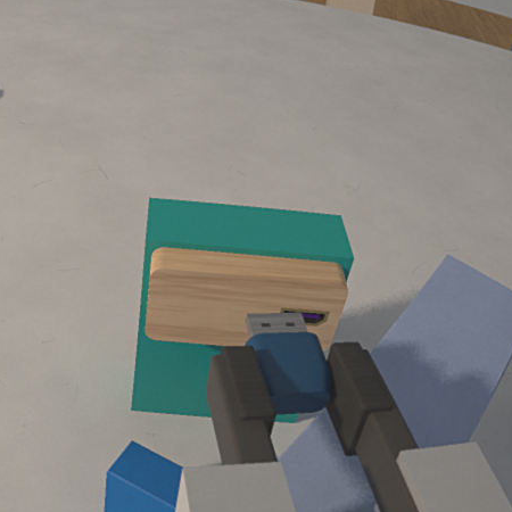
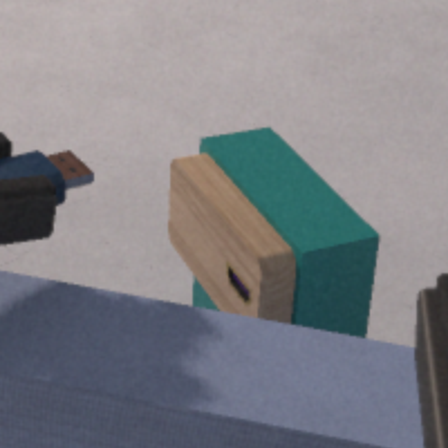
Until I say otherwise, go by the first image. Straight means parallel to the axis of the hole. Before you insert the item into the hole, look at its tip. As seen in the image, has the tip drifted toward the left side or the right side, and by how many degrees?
The left side, 7.8 degrees
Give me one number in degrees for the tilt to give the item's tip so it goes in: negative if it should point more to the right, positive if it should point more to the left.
-7.8°
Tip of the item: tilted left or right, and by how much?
Left by 7.8°
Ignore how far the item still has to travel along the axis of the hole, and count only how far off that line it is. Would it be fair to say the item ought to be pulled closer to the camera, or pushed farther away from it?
pushed
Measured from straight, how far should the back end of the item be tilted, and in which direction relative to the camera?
2.9°, toward the camera
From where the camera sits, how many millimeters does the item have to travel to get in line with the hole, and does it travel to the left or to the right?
8.8 mm, to the right
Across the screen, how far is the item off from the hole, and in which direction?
8.8 mm to the left
